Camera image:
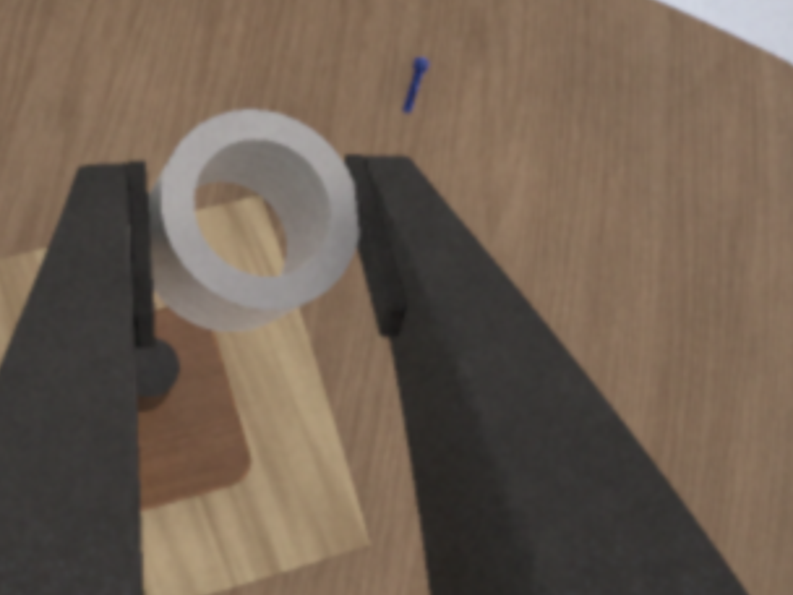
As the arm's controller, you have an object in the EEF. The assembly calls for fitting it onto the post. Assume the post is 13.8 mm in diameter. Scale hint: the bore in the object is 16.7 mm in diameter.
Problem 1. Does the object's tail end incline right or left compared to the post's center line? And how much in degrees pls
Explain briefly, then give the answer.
Lower end at (227, 241)
10 mm back along its center line: (248, 221)
If it were straight, that would be at (239, 215)
The difference has a component of 9.2 px right
At about 8.09 px/mm, that's 9.2 / 8.09 = 1.1 mm
Its tail end leans asin(1.1 / 10) = 6° that way, so its lower end points left
So: 6° right
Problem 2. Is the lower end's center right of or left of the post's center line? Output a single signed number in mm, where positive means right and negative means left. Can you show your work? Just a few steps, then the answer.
Lower end at (227, 241), post at (149, 366)
Gap along the axis ≈ 87.3 mm
Pushed straight on, it lands at (167, 367)
Its miss has a component of 18.6 px right
Scale that way ≈ 4.48 px/mm
Offset = 18.6 / 4.48 = 4.2 mm
So: 4.2
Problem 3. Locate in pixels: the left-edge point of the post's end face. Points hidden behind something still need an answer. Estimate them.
(118, 366)
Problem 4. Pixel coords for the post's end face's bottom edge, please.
(149, 396)
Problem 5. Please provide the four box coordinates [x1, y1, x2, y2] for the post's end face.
[118, 336, 179, 396]
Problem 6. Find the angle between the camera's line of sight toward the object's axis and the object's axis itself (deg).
21
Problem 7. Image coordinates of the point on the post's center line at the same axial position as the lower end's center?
(195, 239)
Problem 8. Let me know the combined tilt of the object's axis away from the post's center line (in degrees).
8
